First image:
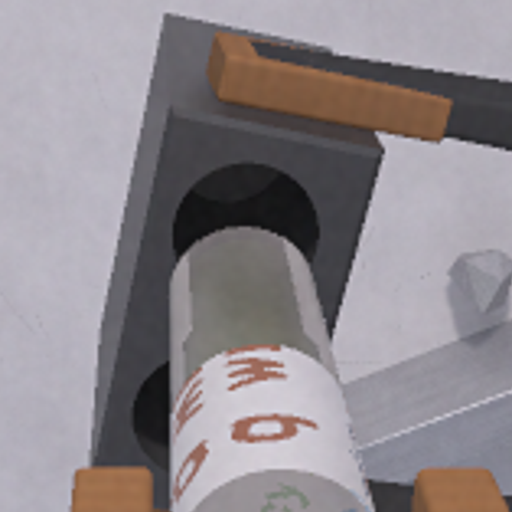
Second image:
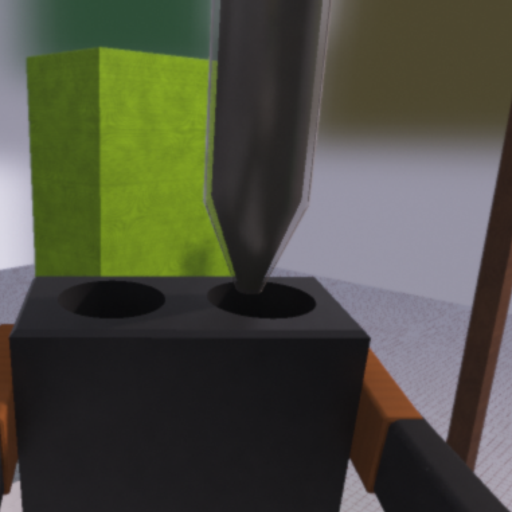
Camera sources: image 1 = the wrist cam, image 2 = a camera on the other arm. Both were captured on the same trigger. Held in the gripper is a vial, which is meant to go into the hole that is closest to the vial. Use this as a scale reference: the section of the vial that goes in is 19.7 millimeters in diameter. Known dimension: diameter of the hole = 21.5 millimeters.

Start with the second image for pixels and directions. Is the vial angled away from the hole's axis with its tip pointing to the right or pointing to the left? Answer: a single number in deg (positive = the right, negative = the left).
0.7
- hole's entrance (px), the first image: (245, 235)
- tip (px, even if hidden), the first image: (235, 252)
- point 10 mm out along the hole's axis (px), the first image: (249, 258)
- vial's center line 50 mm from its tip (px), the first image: (256, 401)
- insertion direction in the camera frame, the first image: [-0.01, -0.46, 0.89]
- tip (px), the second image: (248, 290)
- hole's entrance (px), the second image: (260, 298)
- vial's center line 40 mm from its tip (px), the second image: (265, 74)
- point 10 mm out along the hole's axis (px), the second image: (265, 249)
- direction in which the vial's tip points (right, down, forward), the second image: [0.00, 0.92, 0.39]
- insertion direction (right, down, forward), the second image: [-0.01, 0.92, 0.39]
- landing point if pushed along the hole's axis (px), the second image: (248, 296)
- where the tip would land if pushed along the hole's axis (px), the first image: (235, 248)
